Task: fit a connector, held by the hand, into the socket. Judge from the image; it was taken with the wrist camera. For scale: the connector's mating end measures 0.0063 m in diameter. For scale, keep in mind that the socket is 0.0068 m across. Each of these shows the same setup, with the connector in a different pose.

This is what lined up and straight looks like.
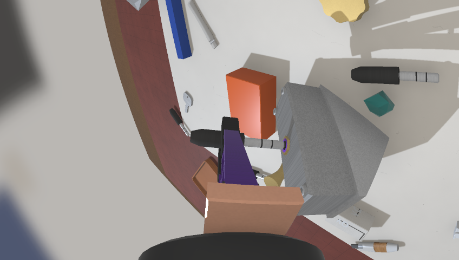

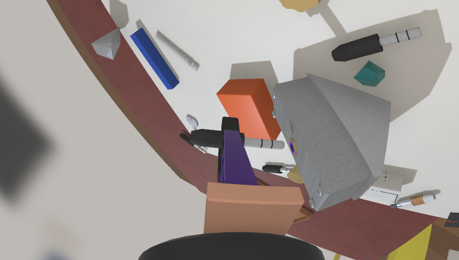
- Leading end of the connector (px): (283, 145)
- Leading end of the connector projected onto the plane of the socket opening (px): (291, 142)

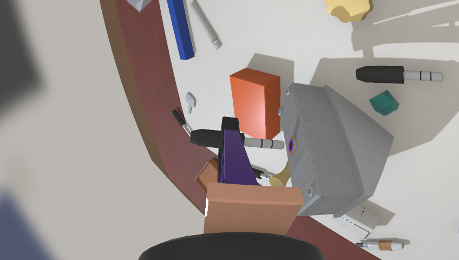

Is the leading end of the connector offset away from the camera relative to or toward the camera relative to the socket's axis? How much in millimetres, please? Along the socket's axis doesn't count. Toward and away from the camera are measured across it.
Away, 1.3 mm
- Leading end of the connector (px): (283, 145)
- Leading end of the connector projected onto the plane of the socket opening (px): (290, 145)

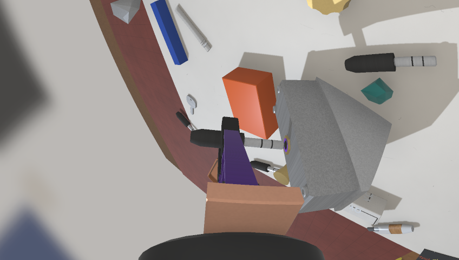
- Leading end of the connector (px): (283, 145)
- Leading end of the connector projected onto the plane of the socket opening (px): (286, 145)

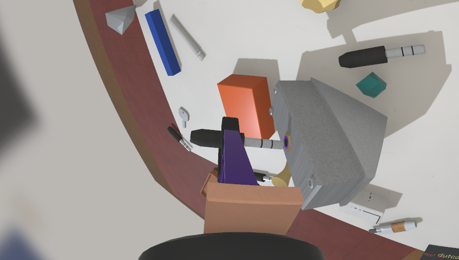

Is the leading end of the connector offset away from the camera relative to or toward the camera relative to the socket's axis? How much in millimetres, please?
Toward, 0.5 mm
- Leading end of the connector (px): (283, 145)
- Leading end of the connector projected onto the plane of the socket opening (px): (286, 145)

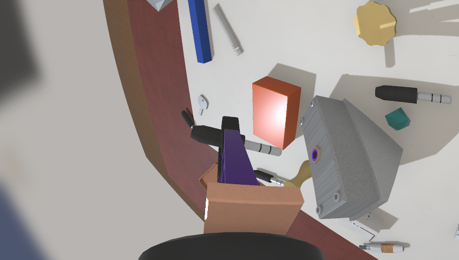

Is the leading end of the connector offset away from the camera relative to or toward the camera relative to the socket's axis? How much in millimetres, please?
Toward, 1.1 mm
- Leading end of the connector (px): (280, 152)
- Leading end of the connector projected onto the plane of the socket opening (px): (315, 156)

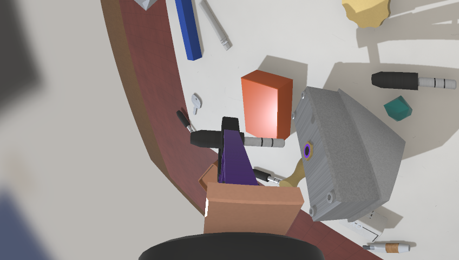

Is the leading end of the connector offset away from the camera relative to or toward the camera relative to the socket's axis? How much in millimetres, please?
Away, 5.5 mm
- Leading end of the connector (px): (284, 143)
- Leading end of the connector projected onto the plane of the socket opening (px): (304, 144)

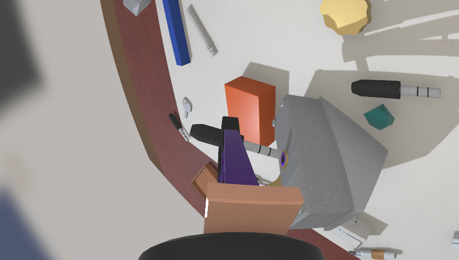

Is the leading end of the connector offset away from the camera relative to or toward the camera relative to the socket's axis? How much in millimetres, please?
Toward, 0.4 mm
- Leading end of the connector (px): (281, 155)
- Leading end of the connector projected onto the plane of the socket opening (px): (283, 155)
